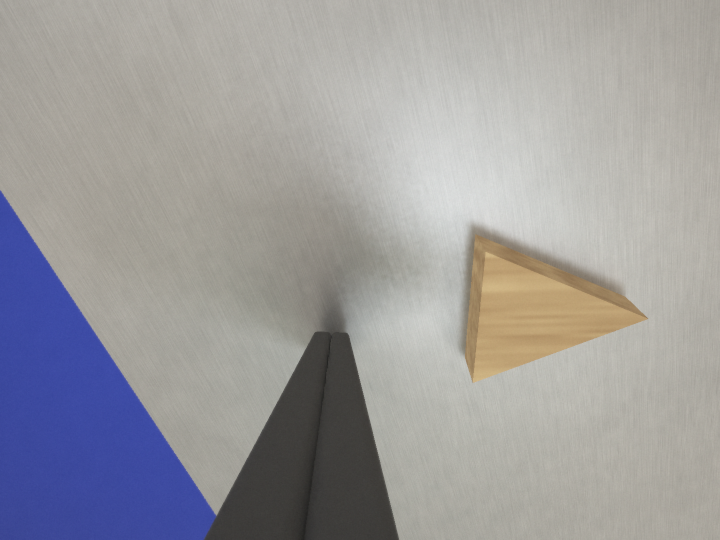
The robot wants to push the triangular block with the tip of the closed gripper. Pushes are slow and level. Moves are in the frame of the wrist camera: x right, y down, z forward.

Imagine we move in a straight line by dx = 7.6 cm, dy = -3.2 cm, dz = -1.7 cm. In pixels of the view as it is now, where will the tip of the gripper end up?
[549, 263]

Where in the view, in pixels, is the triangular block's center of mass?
[527, 309]

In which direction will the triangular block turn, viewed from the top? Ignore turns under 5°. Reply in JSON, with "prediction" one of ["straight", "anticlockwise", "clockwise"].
{"prediction": "clockwise"}

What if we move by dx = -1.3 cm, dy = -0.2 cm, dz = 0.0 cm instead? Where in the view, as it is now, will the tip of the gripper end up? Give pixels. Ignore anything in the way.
[296, 343]

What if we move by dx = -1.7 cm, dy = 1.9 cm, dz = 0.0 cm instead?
[287, 396]

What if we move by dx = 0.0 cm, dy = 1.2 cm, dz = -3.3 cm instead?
[324, 403]

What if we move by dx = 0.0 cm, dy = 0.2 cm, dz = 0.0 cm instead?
[331, 353]
